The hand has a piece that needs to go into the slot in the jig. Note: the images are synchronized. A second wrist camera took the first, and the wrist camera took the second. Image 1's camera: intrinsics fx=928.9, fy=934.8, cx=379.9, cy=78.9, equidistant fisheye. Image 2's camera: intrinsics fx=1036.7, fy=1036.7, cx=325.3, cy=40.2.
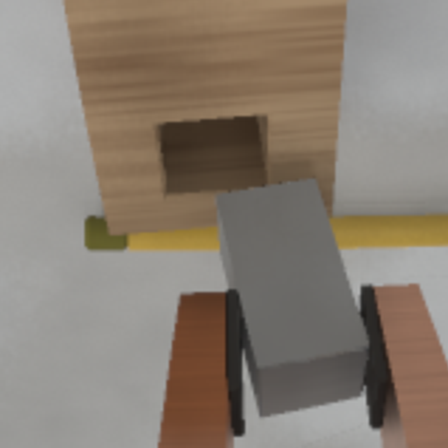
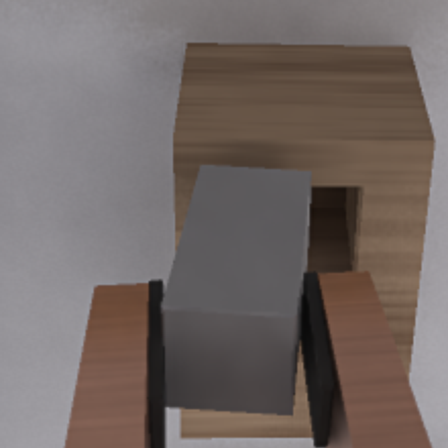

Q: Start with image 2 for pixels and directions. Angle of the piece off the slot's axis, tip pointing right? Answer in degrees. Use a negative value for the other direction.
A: 5
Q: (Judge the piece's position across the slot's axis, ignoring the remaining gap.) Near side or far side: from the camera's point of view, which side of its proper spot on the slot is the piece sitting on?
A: Near side
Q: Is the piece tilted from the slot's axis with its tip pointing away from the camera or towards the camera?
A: Away
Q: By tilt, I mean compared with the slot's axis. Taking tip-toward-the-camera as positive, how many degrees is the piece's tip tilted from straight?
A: -2 degrees
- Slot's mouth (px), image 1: (215, 158)
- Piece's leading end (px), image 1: (265, 215)
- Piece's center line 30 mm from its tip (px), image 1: (310, 374)
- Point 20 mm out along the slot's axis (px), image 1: (226, 259)
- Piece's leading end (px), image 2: (255, 212)
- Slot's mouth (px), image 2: (302, 233)
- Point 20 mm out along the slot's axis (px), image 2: (306, 321)
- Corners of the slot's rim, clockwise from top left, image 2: (248, 188), (359, 189), (353, 276), (247, 276)
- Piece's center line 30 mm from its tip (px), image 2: (230, 353)
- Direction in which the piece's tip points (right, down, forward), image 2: [0.04, -0.43, 0.90]
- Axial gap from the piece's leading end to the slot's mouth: 5.9 mm
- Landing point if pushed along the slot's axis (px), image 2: (255, 189)
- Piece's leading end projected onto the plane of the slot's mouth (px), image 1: (261, 188)
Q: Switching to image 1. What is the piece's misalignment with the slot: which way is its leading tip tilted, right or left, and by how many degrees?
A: Left, 5 degrees
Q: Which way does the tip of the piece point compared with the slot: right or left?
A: Left
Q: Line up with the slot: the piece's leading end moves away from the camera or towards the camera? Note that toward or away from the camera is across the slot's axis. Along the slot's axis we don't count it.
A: Towards
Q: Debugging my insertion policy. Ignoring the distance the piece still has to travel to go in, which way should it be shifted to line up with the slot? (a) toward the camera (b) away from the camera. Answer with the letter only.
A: a
